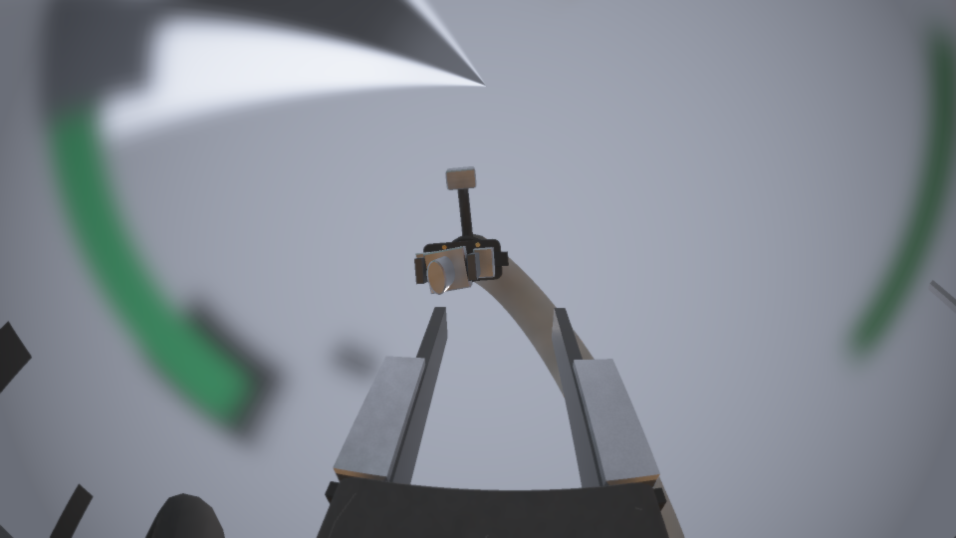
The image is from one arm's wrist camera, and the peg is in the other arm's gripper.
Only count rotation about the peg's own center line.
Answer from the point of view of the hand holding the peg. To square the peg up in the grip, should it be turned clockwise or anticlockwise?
anticlockwise

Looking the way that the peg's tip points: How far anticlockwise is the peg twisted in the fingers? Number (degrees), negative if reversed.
-6
